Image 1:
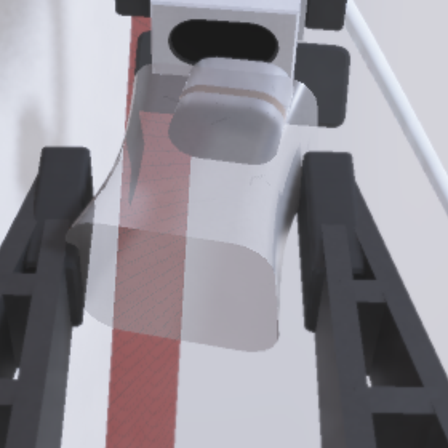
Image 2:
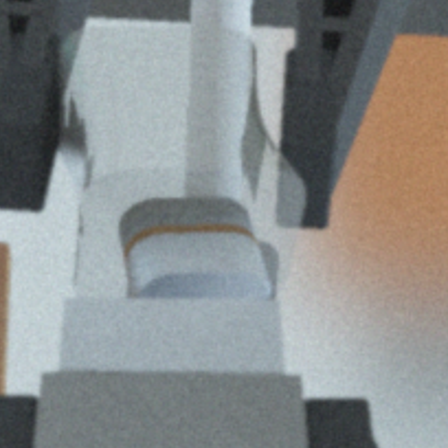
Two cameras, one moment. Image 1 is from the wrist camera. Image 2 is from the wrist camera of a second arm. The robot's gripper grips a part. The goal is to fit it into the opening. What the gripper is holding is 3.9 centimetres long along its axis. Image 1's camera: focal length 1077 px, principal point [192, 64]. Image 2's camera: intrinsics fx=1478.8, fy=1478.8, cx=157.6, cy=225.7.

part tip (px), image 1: [242, 79]
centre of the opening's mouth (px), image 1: [223, 44]
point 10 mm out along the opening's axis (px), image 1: [218, 89]
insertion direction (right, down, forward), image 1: [0.10, -0.68, 0.73]
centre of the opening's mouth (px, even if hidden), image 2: [171, 346]
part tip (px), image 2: [202, 299]
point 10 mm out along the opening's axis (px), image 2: [172, 283]
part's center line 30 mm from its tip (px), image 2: [163, 138]
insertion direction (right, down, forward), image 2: [-0.01, 0.66, -0.75]
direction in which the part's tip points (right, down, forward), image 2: [0.15, 0.65, -0.75]
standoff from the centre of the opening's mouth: 7.7 mm
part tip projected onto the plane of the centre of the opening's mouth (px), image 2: [203, 347]
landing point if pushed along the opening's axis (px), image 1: [245, 45]

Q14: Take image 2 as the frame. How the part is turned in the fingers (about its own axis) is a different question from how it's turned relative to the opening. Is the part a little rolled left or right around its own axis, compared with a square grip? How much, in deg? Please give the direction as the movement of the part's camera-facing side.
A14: right, 6°

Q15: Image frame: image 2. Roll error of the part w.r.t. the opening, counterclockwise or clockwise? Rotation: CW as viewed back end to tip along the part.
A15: counterclockwise

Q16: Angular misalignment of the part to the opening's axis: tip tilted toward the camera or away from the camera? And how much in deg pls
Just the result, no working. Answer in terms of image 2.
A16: 0°
